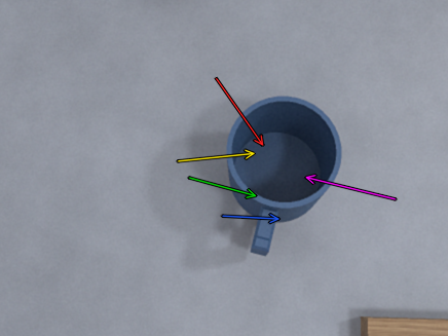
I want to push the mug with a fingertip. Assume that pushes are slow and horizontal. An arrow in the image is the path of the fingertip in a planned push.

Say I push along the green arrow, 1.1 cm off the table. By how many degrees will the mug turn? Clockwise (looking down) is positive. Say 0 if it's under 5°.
-22
